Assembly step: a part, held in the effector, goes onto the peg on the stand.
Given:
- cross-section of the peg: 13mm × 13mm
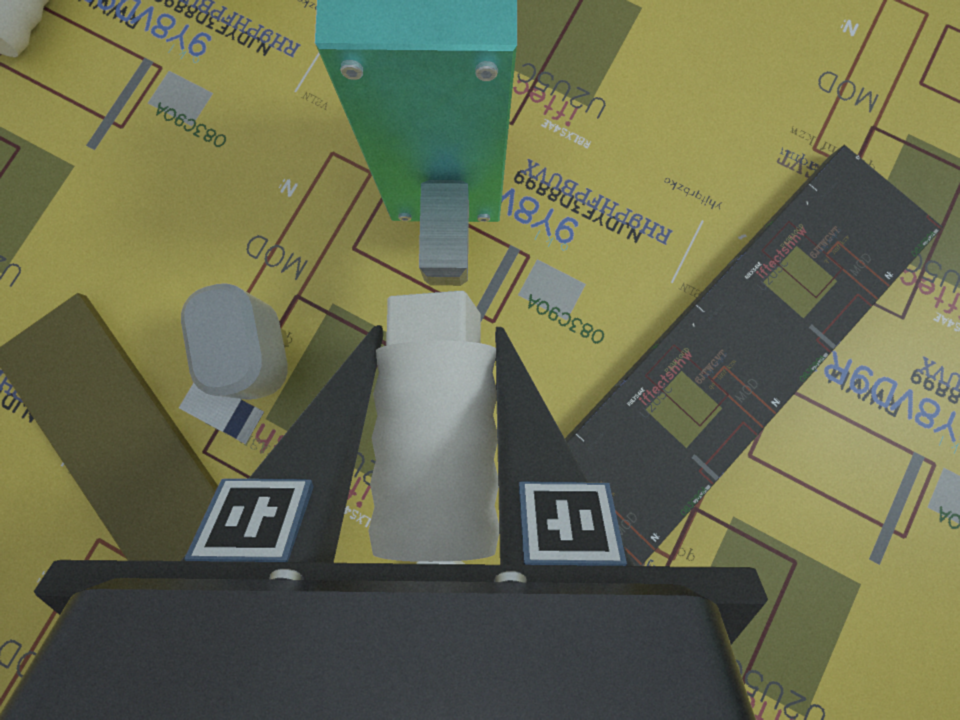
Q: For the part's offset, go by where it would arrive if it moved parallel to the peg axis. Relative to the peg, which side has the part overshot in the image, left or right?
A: Left

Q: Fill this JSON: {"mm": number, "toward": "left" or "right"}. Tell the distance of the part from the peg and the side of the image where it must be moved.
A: {"mm": 2, "toward": "right"}

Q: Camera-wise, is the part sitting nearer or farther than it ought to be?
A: farther

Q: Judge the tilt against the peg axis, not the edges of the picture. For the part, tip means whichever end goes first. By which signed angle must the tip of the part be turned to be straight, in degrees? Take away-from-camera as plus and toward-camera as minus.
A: -5°

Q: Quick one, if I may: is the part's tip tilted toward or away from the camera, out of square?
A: Away

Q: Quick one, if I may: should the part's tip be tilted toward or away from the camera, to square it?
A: Toward
